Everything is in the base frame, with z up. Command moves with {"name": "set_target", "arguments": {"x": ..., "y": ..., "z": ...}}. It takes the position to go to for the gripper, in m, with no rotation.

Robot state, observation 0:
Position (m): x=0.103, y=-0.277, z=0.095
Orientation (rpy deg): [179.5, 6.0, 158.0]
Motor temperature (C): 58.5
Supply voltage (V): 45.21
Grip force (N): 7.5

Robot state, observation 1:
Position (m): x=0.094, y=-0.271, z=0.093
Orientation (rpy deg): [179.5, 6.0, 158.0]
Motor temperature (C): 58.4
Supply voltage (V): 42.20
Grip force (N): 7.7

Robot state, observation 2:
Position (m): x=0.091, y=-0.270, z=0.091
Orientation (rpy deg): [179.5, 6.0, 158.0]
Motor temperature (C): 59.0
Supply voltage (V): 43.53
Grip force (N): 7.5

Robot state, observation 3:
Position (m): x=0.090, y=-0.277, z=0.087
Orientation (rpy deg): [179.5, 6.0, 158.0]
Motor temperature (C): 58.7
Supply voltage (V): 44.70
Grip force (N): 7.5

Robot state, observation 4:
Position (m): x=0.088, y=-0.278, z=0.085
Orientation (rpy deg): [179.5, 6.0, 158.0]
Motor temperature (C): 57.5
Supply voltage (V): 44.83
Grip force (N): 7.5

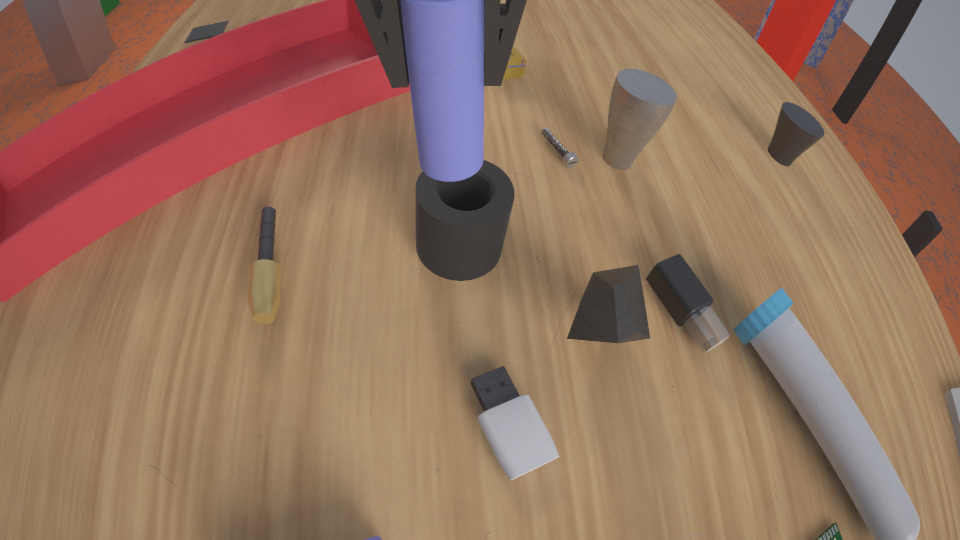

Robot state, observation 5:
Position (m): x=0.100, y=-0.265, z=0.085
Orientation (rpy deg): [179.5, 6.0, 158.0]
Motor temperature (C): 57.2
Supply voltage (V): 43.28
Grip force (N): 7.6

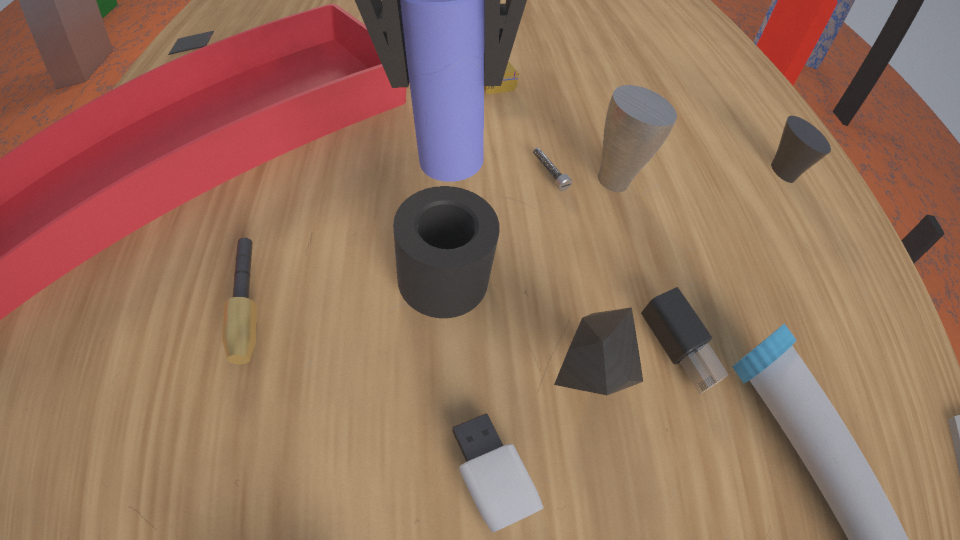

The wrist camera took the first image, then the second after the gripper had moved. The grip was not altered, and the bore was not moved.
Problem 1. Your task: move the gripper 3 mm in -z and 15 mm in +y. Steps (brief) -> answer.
Now at x=0.100, y=-0.265, z=0.085
Move by x=0.000, y=0.015, z=-0.003
x: 0.100 + 0.000 = 0.100
y: -0.265 + 0.015 = -0.250
z: 0.085 - 0.003 = 0.082
Final answer: {"name": "set_target", "arguments": {"x": 0.100, "y": -0.250, "z": 0.082}}
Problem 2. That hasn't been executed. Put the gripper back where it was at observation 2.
{"name": "set_target", "arguments": {"x": 0.091, "y": -0.270, "z": 0.091}}
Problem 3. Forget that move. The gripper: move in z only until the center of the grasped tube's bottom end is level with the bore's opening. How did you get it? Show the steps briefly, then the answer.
Now at x=0.100, y=-0.265, z=0.085
Move by x=0.000, y=0.000, z=-0.027
x: 0.100 + 0.000 = 0.100
y: -0.265 + 0.000 = -0.265
z: 0.085 - 0.027 = 0.058
Final answer: {"name": "set_target", "arguments": {"x": 0.100, "y": -0.265, "z": 0.058}}
